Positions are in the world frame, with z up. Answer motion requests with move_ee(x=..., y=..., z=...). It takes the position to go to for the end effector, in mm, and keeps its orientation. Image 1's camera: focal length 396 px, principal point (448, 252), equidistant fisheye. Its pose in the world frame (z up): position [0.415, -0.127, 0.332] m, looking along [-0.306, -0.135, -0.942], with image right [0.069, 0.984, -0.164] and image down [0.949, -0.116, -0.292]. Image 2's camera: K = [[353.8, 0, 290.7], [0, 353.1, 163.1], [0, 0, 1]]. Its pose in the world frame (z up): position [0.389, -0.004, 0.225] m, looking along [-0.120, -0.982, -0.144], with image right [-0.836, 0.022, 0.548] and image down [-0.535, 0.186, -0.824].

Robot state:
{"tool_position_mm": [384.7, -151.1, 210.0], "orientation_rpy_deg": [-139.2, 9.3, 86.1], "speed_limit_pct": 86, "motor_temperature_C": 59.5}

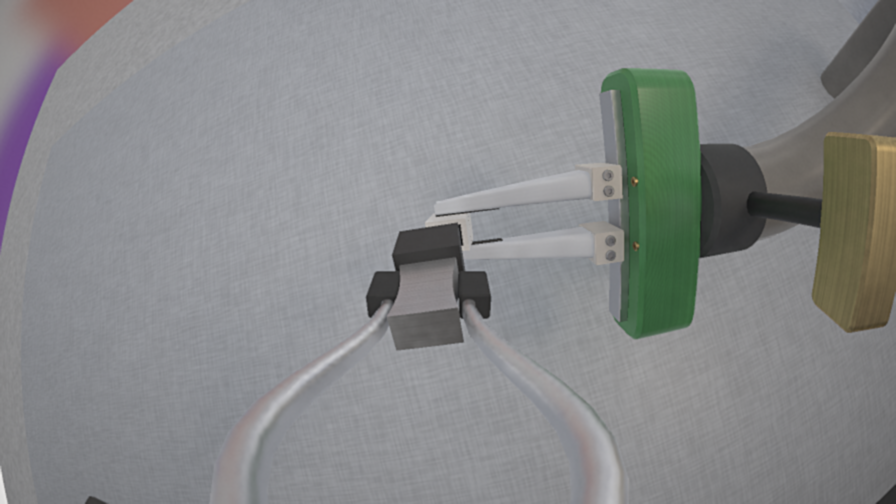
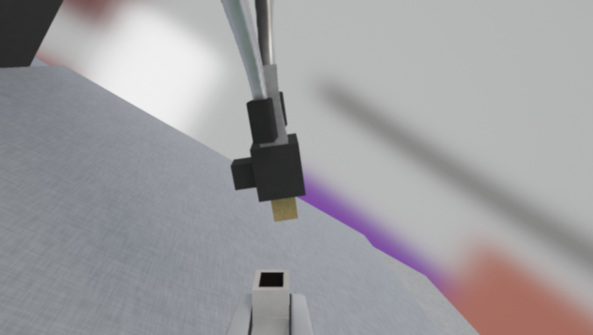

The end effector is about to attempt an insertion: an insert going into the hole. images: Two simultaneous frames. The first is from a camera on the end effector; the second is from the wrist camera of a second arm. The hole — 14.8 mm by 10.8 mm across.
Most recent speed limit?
86%
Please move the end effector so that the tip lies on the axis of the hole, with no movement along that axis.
move_ee(x=390.3, y=-151.0, z=206.4)
